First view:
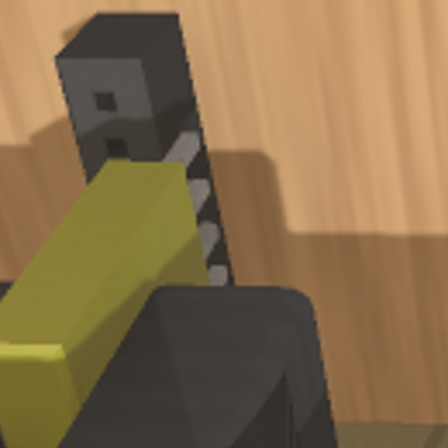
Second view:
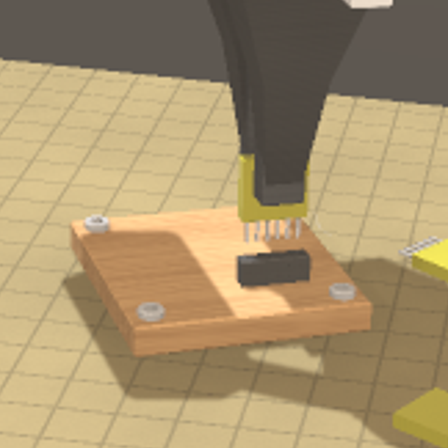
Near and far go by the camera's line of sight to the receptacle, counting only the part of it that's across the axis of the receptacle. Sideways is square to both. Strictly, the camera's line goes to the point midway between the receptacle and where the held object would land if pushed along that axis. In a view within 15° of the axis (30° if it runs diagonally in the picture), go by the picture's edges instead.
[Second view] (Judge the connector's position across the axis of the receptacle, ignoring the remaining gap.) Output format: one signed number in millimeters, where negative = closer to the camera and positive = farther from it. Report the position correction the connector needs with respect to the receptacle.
-4.9
